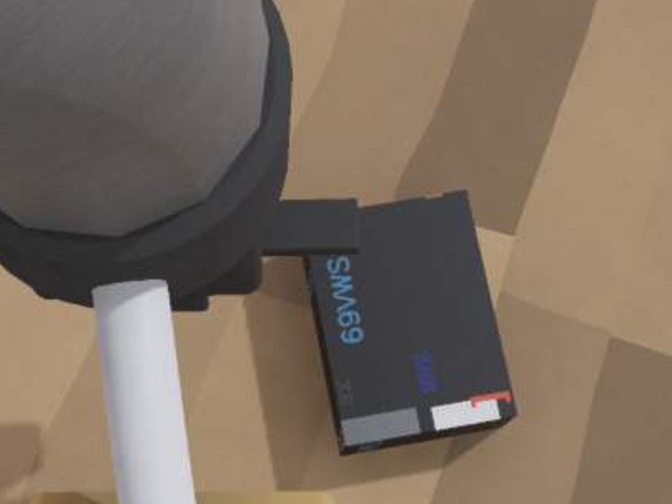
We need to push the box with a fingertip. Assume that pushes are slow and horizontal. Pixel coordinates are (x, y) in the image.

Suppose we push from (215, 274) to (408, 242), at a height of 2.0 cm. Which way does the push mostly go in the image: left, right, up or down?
right

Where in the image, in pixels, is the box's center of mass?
(402, 324)

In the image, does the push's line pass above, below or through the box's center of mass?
Above it

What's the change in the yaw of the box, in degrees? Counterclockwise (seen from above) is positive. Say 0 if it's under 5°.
-46
